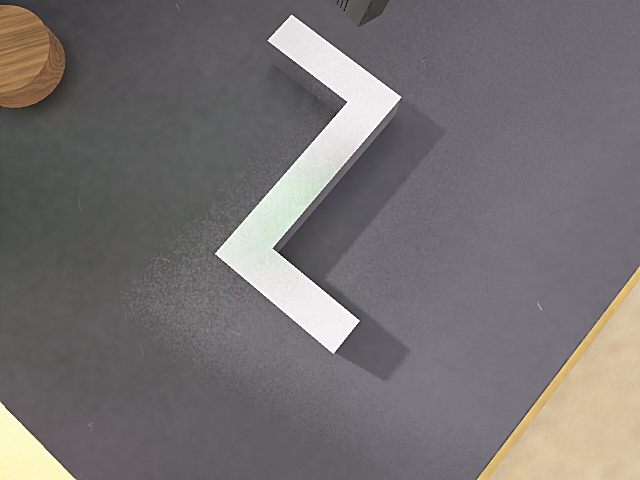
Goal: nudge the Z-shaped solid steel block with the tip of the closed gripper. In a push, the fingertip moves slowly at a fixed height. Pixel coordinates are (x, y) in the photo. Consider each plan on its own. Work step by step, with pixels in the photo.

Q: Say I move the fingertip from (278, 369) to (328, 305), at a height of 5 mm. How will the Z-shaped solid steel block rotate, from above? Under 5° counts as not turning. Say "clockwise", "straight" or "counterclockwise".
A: Center of mass: (311, 179)
Looking along the push, its line passes 63 mm right of the center of mass.
Pushing on the right turns it counterclockwise.
Answer: counterclockwise

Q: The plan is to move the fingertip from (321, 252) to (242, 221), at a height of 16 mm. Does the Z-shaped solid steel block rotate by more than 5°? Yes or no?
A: Center of mass: (311, 179)
Looking along the push, its line passes 45 mm left of the center of mass.
Pushing on the left turns it clockwise.
Answer: Yes

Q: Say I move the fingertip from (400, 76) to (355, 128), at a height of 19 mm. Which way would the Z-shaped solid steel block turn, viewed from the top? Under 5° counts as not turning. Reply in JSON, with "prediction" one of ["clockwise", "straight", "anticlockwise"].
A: Center of mass: (311, 179)
Looking along the push, its line passes 1 mm left of the center of mass.
That leaves almost no lever to turn it.
Answer: {"prediction": "straight"}

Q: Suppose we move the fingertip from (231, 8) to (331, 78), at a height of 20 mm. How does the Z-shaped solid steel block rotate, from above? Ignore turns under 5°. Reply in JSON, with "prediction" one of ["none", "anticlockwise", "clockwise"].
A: Center of mass: (311, 179)
Looking along the push, its line passes 66 mm left of the center of mass.
Pushing on the left turns it clockwise.
Answer: {"prediction": "clockwise"}

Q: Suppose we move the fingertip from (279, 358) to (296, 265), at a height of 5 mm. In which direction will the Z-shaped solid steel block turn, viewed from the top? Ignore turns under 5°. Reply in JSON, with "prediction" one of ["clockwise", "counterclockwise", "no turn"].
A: Center of mass: (311, 179)
The line of the push goes through the center of mass.
That leaves almost no lever to turn it.
Answer: {"prediction": "no turn"}
